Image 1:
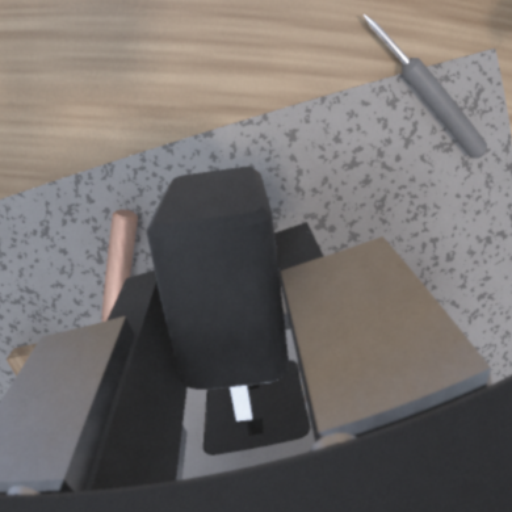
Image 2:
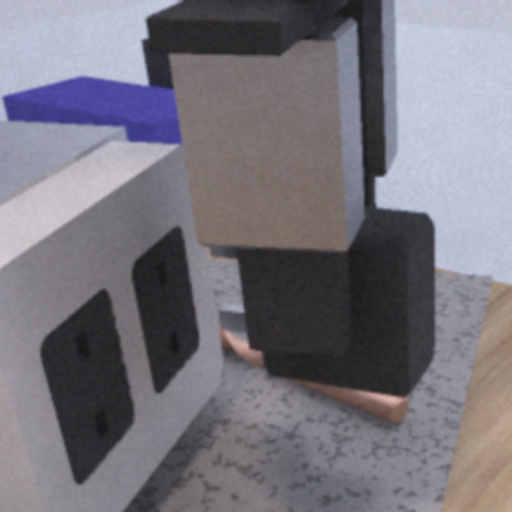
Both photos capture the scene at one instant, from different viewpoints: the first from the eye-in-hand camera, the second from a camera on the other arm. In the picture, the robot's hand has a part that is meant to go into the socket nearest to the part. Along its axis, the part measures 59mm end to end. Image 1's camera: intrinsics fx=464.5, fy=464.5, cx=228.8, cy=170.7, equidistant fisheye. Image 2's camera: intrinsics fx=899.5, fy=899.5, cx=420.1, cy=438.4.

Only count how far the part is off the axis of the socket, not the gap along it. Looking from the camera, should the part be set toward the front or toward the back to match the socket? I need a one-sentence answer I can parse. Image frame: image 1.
It should be set toward the back.
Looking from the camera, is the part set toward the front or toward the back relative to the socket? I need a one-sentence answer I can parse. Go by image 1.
It is set toward the front.
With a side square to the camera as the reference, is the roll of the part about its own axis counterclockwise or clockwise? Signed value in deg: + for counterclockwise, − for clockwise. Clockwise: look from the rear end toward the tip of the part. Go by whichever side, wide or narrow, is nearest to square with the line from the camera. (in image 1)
-5
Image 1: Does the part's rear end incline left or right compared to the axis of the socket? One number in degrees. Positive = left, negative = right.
-7
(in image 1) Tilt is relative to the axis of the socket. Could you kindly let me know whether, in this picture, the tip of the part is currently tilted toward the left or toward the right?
The tip is tilted toward the left.
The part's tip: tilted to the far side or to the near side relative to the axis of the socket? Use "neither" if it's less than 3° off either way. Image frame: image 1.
neither
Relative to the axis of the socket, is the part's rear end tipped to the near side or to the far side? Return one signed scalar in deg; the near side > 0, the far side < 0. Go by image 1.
1
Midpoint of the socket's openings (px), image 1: (253, 403)
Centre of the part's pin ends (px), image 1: (243, 387)
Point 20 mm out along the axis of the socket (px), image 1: (238, 356)
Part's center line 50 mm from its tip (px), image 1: (216, 226)
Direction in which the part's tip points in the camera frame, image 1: [0.14, 0.96, 0.22]
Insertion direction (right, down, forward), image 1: [0.26, 0.94, 0.22]
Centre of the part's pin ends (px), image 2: (217, 280)
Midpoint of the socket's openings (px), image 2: (168, 309)
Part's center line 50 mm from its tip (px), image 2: (388, 303)
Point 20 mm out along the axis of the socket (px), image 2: (235, 315)
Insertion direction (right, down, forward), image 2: [-0.98, -0.11, 0.17]
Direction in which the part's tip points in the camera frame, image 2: [-0.95, -0.17, 0.26]
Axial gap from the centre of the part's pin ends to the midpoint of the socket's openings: 16 mm
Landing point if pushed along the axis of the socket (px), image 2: (162, 275)
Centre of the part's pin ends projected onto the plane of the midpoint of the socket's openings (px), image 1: (256, 425)
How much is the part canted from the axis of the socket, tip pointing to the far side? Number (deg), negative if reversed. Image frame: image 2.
6
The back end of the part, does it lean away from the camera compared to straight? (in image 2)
No
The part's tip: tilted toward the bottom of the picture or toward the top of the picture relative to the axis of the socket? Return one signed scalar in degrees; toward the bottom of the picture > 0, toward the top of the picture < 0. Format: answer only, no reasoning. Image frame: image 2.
-3
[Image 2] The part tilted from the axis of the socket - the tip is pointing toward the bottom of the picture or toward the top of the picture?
Up
